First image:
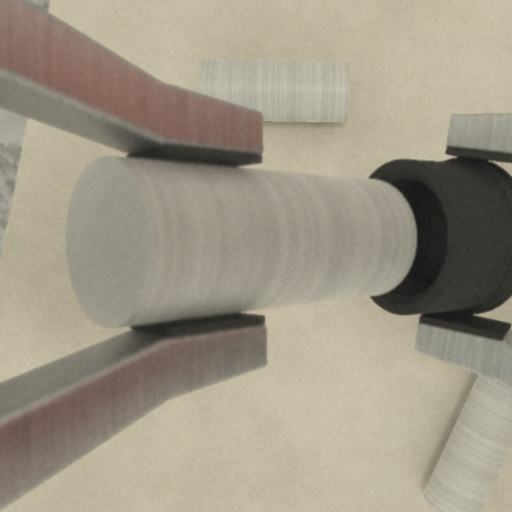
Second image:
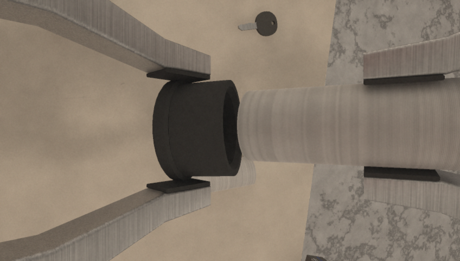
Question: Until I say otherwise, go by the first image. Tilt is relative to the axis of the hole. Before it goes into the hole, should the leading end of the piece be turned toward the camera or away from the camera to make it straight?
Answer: toward

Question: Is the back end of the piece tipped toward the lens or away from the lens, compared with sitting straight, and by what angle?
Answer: Toward the lens, 12°

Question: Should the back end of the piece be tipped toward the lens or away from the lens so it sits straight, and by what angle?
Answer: Away from the lens, 12°

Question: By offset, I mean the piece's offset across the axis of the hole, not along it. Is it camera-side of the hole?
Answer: No.

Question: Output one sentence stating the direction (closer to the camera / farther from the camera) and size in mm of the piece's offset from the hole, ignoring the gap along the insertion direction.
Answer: The piece is 3.4 mm farther from the camera.
